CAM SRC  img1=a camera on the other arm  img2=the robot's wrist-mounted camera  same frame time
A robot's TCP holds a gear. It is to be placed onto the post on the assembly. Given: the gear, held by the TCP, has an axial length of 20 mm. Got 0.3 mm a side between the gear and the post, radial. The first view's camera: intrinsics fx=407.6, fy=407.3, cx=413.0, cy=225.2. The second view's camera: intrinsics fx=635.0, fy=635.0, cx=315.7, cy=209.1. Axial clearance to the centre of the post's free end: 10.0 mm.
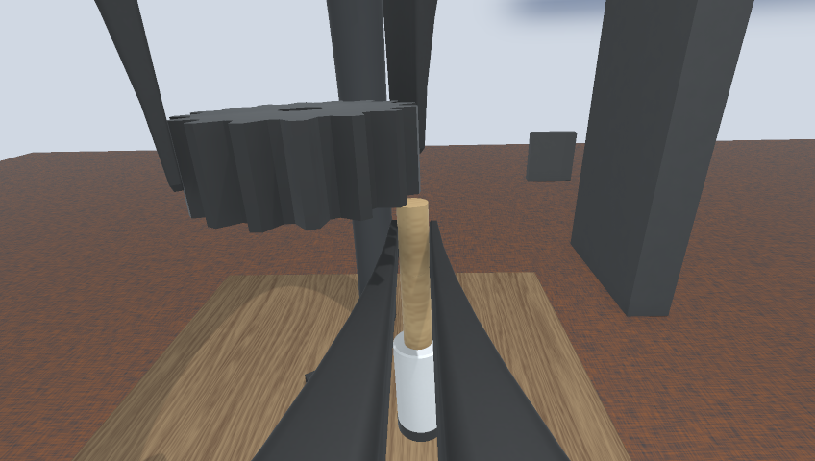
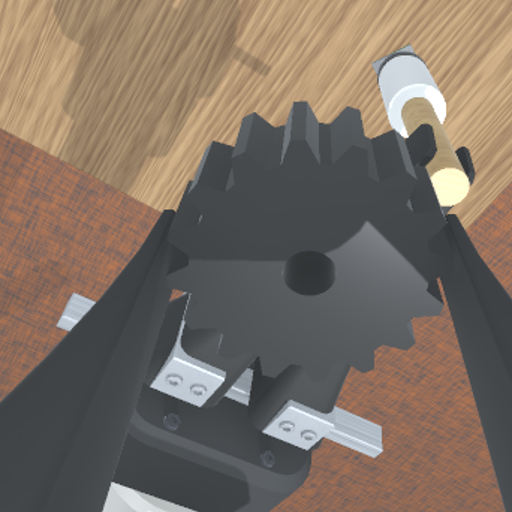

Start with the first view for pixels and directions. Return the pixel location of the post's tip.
(412, 202)

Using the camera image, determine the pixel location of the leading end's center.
(311, 192)

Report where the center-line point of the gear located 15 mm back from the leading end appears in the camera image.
(303, 131)

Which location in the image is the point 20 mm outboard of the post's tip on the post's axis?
(409, 136)

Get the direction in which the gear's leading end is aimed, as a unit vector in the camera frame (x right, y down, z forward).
[0.04, 0.93, 0.35]

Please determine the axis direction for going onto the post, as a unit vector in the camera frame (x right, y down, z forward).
[0.04, 0.94, 0.35]

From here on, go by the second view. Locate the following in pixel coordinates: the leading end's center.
(310, 221)

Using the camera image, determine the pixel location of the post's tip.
(447, 187)

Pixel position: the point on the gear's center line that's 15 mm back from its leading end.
(309, 259)

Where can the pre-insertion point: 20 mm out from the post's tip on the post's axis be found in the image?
(466, 231)

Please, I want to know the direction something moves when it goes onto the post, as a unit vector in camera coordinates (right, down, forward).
[0.00, -0.48, 0.88]

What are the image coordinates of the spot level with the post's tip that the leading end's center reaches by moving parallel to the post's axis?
(310, 200)

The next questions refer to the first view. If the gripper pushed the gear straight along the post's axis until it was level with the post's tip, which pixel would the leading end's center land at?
(316, 229)

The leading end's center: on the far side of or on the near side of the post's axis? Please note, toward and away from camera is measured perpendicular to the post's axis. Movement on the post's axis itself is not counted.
near side

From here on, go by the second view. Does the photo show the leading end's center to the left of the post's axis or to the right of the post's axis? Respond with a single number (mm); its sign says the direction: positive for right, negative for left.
-31.6

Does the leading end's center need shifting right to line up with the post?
yes
